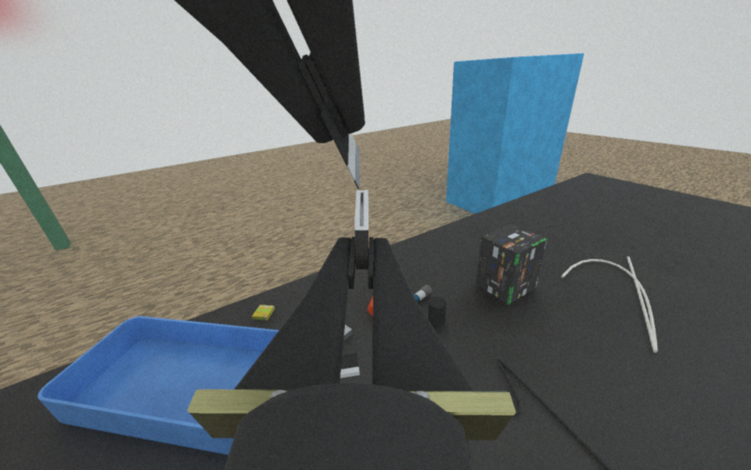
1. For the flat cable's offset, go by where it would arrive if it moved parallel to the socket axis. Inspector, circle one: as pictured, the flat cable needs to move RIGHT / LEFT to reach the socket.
Right

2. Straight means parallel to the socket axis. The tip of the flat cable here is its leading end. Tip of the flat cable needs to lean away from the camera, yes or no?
No

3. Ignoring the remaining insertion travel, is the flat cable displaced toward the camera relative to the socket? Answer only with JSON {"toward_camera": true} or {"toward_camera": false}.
{"toward_camera": true}

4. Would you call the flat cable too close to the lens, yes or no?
Yes

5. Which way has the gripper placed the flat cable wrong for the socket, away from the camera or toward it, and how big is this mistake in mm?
Toward the camera, 6.1 mm.

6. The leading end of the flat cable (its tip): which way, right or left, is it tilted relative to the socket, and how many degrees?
Right, 20°

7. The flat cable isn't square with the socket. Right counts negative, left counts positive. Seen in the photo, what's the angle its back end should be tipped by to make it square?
-20°

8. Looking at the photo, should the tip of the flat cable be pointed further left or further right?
It should be pointed further left.
